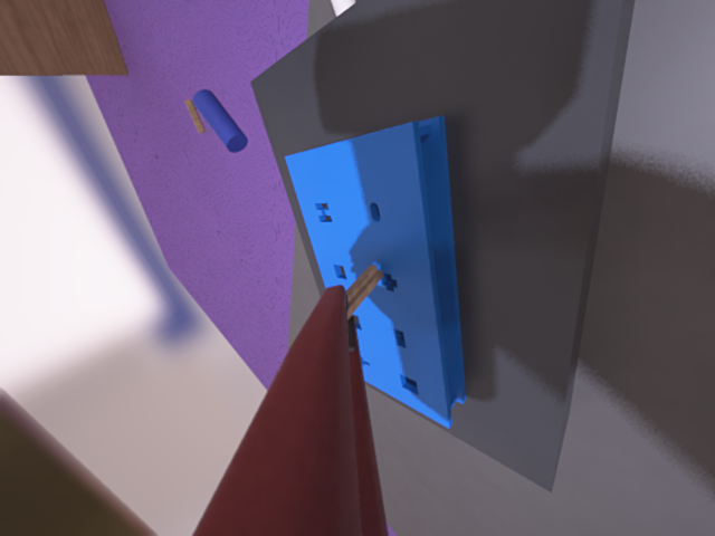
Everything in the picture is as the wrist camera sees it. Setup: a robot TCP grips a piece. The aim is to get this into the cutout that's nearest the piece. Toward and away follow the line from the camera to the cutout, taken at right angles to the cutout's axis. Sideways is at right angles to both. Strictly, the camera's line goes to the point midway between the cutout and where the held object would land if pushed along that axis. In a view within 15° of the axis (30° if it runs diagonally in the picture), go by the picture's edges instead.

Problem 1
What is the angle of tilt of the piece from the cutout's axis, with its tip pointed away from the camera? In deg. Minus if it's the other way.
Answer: 10
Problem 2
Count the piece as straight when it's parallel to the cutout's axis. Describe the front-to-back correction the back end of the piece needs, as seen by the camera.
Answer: Leaning away from the camera
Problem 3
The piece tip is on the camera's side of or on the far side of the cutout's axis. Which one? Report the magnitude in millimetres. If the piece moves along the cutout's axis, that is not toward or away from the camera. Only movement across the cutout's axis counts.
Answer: Far side, 2.6 mm
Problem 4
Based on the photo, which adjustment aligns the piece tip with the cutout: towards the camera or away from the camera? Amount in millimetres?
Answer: Towards, 2.6 mm
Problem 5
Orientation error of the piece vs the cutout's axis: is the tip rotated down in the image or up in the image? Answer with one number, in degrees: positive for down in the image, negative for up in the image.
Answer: -8
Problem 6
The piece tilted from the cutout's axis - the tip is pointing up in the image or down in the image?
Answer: Up
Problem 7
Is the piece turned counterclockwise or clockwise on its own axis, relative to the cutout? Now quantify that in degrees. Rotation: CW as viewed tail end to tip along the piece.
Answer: Counterclockwise, 1°
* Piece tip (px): (375, 272)
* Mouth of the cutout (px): (388, 282)
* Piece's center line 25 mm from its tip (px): (350, 300)
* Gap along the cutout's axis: 1.1 mm
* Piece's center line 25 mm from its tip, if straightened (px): (340, 298)
